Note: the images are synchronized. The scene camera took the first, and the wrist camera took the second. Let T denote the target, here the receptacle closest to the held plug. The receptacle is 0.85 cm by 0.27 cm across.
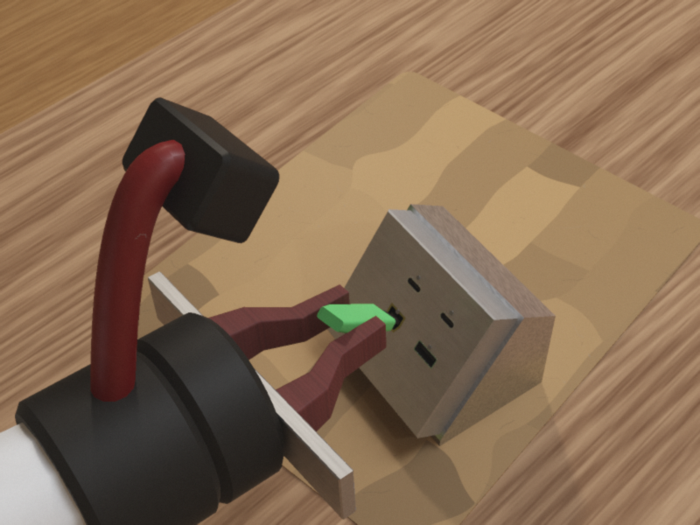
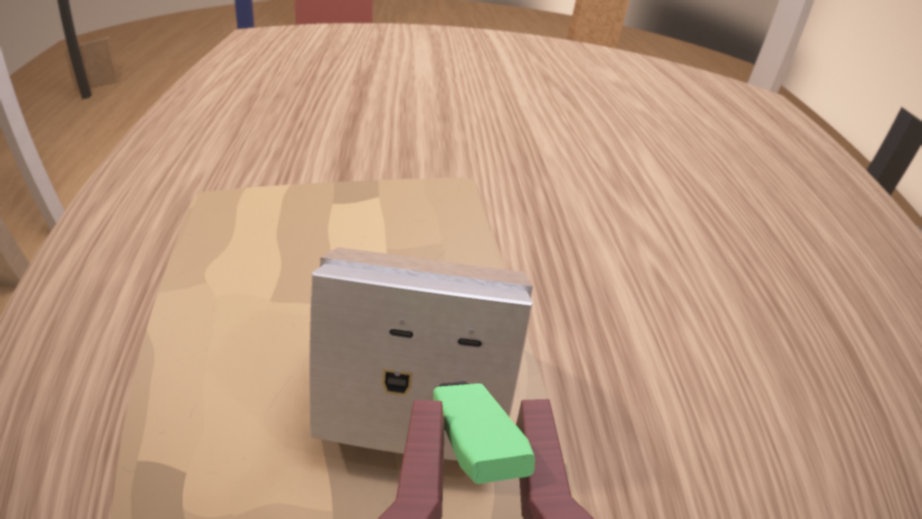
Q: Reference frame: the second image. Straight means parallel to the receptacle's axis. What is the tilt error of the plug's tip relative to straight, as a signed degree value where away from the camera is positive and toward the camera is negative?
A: +9.1°
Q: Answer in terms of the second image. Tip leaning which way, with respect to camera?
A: Away from the camera.
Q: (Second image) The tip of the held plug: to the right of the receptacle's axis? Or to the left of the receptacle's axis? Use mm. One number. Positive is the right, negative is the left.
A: -4.9
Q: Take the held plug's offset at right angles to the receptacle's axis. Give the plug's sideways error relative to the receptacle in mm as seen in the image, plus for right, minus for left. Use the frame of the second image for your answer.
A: -4.9 mm
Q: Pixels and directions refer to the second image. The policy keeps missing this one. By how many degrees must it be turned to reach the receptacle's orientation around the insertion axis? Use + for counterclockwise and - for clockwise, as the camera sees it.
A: -7.8°
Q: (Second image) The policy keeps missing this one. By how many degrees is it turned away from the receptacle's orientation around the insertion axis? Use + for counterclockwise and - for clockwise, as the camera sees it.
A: 7.8°
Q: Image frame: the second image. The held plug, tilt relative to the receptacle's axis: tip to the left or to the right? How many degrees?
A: left, 12.0°
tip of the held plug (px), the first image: (389, 317)
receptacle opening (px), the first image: (447, 320)
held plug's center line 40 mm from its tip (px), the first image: (339, 319)
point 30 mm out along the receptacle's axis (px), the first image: (399, 323)
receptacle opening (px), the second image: (469, 342)
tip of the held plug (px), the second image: (453, 386)
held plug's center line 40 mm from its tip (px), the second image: (493, 452)
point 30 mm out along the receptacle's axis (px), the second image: (471, 383)
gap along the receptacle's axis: 31.5 mm
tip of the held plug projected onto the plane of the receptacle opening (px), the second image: (455, 343)
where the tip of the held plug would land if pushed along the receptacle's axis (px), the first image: (439, 314)
